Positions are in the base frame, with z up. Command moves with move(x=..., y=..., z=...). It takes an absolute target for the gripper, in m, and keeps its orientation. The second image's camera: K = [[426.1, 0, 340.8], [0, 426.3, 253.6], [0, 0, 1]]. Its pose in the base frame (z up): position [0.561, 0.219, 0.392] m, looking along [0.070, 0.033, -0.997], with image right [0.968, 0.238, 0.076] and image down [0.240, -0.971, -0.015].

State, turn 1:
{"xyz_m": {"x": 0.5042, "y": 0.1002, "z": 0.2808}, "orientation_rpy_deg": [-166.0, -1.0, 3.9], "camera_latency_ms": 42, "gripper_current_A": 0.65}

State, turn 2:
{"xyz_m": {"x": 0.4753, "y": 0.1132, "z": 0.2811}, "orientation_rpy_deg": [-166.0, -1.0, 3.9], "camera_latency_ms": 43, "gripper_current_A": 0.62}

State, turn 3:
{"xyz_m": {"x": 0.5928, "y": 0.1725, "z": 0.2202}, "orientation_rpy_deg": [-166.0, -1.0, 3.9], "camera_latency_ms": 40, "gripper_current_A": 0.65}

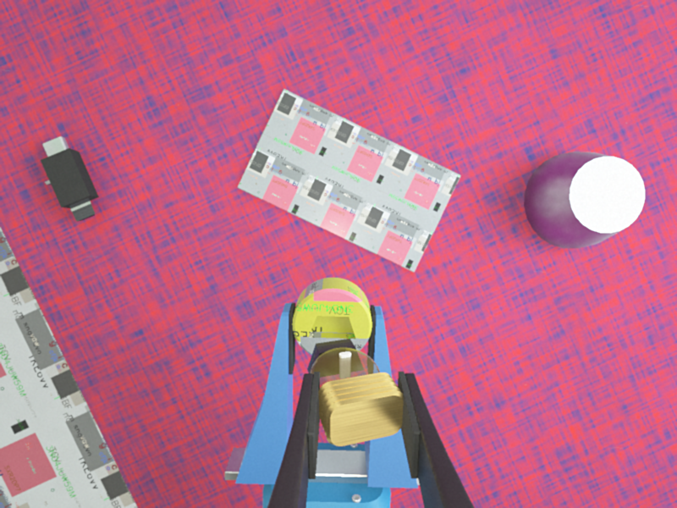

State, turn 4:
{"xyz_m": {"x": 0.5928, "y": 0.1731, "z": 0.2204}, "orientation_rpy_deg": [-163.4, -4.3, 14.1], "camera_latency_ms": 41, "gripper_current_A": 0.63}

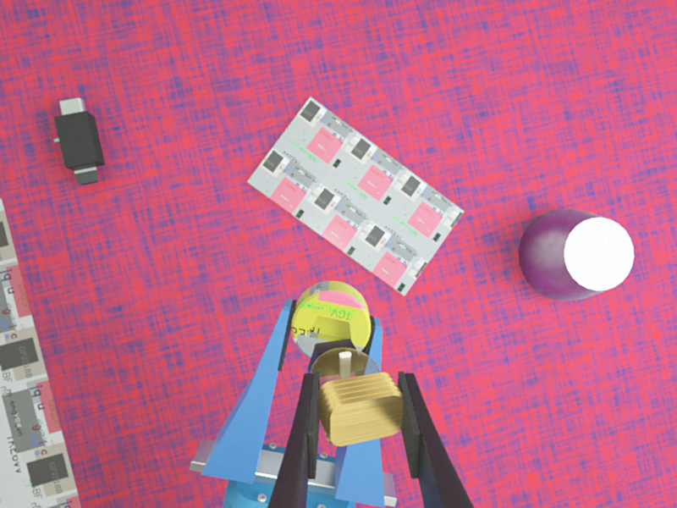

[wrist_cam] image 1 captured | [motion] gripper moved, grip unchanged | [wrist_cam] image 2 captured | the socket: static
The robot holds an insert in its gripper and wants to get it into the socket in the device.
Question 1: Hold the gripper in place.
move(x=0.5928, y=0.1731, z=0.2204)
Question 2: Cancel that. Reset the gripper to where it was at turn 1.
move(x=0.5042, y=0.1002, z=0.2808)
